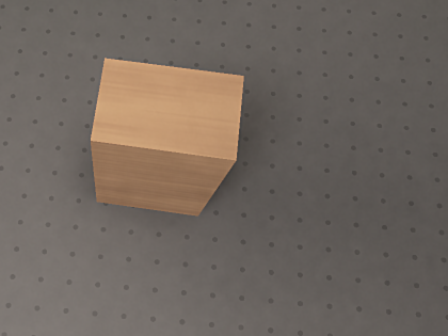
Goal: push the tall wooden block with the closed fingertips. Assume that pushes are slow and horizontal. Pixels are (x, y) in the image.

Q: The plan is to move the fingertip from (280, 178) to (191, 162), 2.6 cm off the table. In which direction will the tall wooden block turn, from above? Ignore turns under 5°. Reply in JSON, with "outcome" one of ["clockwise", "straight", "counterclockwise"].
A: {"outcome": "straight"}
